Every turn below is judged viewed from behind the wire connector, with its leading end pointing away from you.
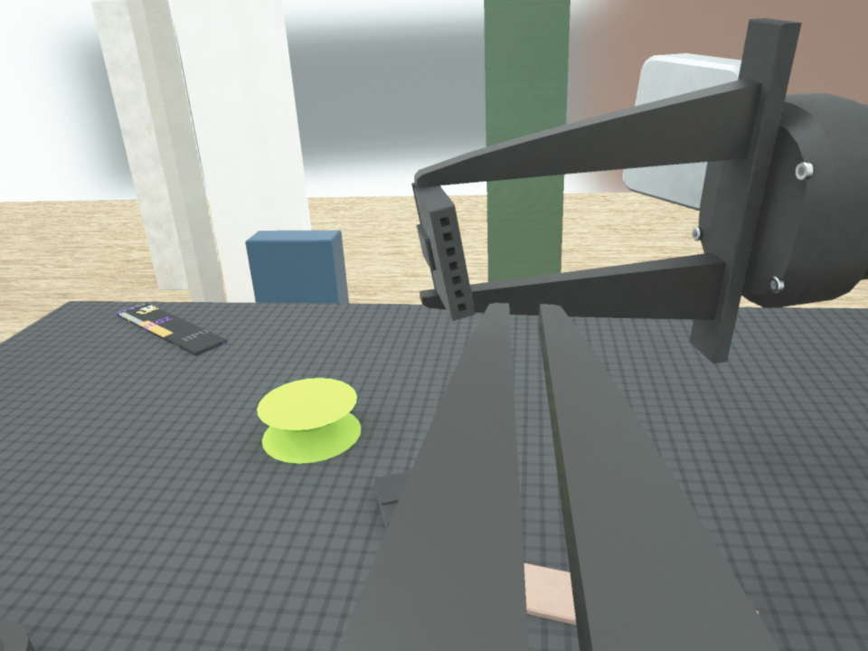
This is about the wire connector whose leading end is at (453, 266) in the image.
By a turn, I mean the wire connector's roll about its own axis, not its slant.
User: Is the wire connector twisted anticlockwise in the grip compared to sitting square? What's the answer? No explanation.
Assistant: No
